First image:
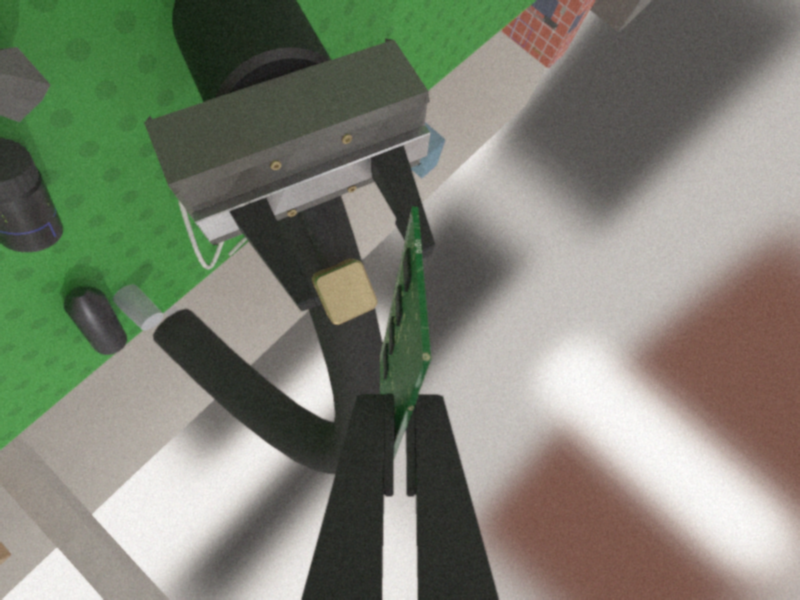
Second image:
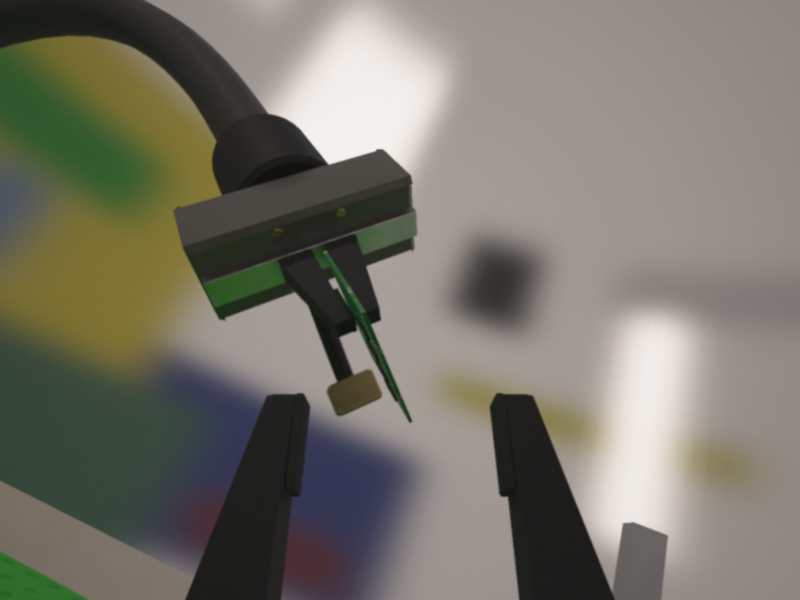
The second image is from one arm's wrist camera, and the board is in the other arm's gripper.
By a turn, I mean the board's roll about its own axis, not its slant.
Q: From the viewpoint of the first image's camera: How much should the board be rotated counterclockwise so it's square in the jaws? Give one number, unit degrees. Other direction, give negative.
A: 9
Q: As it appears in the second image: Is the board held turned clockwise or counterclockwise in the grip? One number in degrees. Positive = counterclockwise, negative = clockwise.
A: 9
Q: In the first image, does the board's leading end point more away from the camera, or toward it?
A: away
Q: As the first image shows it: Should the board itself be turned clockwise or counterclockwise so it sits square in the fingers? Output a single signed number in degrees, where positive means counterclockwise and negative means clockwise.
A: 9
